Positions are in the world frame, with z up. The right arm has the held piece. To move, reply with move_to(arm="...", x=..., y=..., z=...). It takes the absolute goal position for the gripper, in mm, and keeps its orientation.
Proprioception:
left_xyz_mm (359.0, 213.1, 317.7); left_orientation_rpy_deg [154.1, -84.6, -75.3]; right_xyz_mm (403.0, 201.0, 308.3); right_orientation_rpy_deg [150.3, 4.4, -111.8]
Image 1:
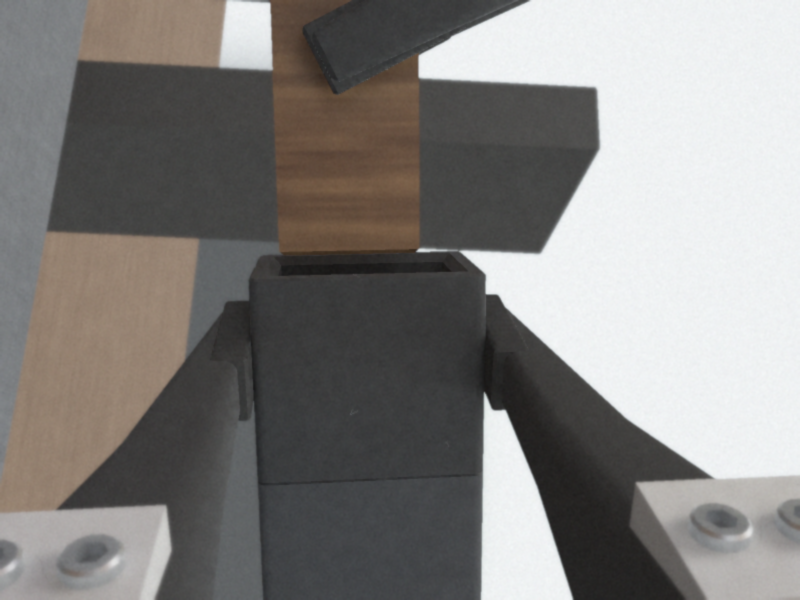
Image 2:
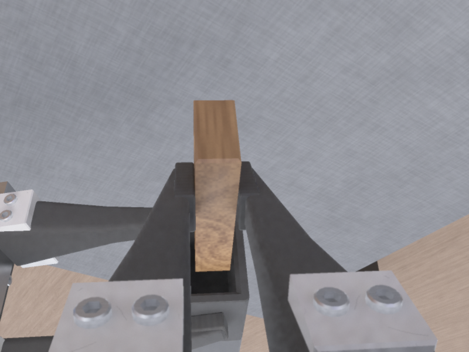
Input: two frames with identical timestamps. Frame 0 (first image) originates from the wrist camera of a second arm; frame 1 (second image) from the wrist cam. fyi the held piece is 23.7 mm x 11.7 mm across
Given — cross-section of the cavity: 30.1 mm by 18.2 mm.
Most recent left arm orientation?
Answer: [154.1, -84.6, -75.3]
